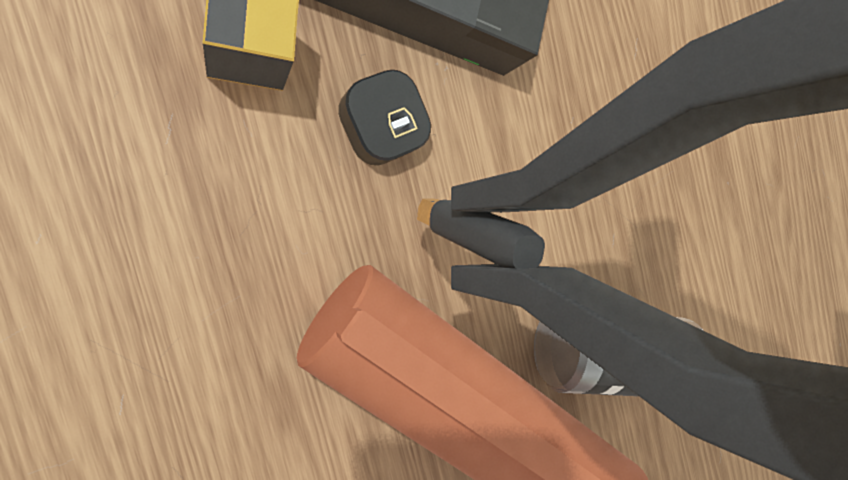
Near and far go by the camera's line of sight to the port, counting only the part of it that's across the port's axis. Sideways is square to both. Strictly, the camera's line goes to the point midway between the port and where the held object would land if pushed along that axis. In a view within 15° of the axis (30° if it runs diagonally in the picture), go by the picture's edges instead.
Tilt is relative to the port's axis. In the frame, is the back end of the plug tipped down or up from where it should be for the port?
down
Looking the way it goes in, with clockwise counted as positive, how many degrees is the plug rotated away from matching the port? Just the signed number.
+25
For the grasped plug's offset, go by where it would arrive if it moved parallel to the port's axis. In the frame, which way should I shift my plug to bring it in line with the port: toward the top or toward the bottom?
top
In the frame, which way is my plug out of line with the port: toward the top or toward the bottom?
bottom
